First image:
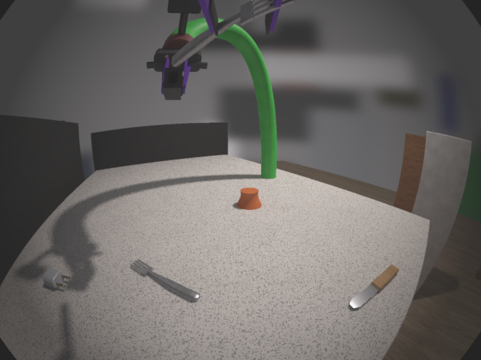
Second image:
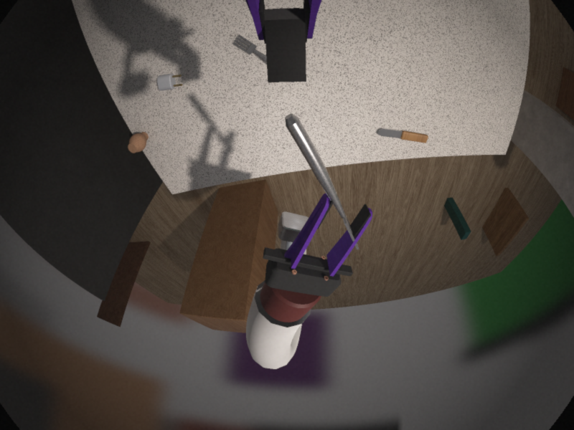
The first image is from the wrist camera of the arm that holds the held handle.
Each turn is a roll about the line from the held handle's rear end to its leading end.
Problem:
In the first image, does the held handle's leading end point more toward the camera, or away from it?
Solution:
Away
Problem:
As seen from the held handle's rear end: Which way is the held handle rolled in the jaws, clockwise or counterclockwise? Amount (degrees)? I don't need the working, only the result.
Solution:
Clockwise, 2°
